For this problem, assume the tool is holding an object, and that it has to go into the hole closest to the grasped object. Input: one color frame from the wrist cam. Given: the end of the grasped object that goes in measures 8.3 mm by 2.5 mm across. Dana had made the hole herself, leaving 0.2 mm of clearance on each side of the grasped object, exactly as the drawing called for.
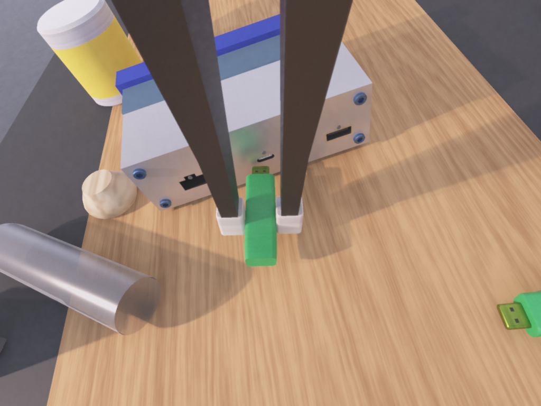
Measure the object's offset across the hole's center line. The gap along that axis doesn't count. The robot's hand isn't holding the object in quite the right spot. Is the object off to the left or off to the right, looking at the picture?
It's off to the left.
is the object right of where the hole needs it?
no
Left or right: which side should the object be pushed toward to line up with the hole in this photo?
right
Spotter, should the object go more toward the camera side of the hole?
Yes
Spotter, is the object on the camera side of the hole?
No
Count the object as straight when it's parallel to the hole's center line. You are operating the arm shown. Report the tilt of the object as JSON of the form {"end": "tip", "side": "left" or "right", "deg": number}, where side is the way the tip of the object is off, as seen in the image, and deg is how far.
{"end": "tip", "side": "right", "deg": 13}
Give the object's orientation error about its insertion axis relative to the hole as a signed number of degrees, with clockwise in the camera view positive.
11°
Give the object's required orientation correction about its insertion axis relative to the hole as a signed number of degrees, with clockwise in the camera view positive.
-11°
